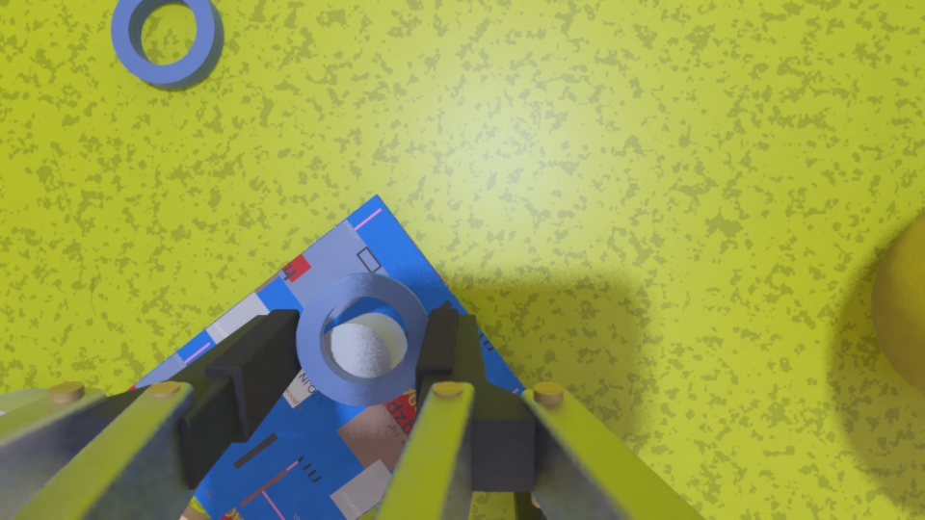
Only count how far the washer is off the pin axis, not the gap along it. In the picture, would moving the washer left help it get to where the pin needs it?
Yes
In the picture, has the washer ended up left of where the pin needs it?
No
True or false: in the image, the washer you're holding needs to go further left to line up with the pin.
True
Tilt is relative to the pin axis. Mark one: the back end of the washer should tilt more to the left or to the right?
left
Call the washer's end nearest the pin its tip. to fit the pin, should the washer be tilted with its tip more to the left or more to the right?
right
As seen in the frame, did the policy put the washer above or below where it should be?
Above
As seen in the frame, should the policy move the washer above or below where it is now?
Below
